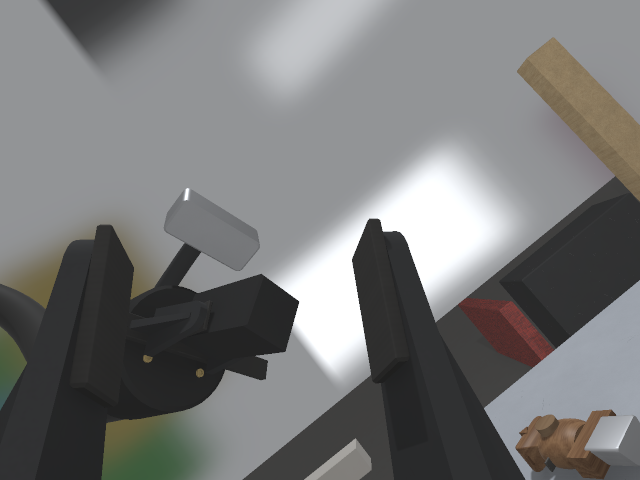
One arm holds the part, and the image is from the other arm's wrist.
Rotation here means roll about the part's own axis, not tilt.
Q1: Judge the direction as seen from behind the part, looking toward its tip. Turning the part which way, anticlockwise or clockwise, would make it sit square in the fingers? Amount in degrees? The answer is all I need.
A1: Clockwise, 9 deg
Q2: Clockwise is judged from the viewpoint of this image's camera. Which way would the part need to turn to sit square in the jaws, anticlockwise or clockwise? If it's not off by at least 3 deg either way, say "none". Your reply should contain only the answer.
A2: Anticlockwise
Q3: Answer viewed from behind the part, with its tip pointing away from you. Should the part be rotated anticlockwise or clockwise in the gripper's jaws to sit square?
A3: Clockwise
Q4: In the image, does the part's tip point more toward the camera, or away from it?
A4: Toward
